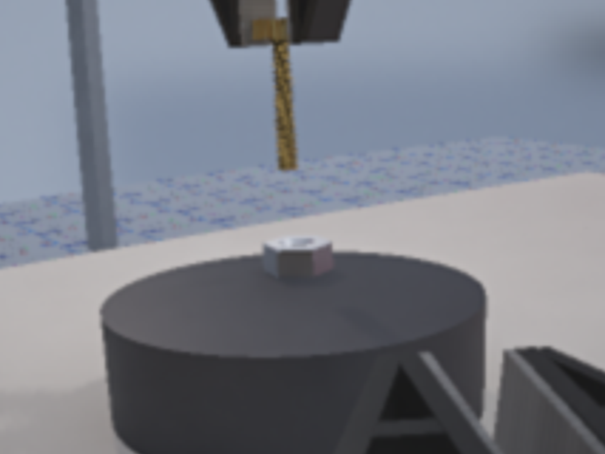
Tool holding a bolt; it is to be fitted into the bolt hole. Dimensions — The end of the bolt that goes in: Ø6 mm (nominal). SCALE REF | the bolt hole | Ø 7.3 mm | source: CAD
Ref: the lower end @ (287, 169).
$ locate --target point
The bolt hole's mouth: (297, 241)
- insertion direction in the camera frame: [0.07, 0.97, 0.25]
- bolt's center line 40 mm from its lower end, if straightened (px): (278, 19)
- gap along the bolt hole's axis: 19.9 mm
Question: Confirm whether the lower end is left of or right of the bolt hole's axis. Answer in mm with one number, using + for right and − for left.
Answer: -1.5
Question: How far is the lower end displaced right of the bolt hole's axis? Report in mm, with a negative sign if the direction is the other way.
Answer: -1.5
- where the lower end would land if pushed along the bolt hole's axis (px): (291, 242)
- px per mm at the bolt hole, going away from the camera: 0.8
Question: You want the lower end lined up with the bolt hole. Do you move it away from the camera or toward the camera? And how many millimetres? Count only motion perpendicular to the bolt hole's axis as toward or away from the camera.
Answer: Can't tell exactly from this view: probably between 13.0 mm toward and 3.0 mm away. I'd look again from closer, or from another side.
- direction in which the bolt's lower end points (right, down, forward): [0.07, 0.97, 0.25]
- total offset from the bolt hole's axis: 1.6 mm
